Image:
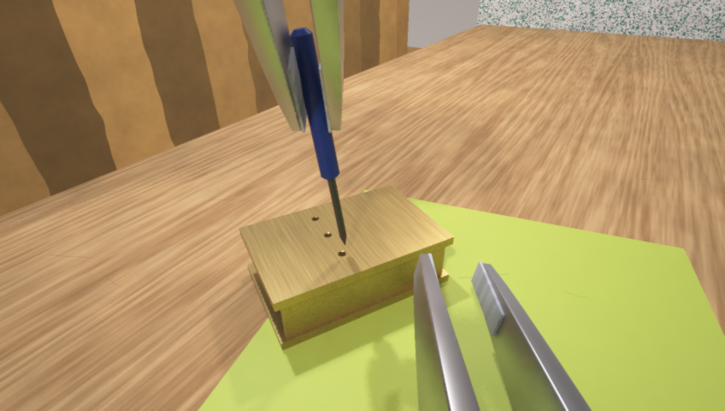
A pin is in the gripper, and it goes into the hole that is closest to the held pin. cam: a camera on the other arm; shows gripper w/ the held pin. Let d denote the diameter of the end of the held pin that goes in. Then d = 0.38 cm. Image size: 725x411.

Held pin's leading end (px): (345, 244)
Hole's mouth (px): (342, 253)
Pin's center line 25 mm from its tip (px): (336, 203)
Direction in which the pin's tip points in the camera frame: [0.14, 0.84, 0.52]
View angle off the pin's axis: 53.6°
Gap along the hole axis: 5.9 mm
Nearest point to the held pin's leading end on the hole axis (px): (341, 244)
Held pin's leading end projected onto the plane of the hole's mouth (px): (345, 253)
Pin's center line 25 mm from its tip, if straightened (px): (342, 203)
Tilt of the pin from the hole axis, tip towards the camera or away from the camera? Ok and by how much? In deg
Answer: 1.5° towards
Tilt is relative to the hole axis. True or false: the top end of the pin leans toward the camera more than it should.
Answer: False
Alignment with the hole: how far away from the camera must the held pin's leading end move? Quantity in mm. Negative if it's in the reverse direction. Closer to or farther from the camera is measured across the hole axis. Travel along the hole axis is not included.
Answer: 0.3
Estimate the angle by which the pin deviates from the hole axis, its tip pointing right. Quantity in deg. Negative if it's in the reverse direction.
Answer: 7.2
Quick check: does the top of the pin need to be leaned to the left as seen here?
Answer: No.
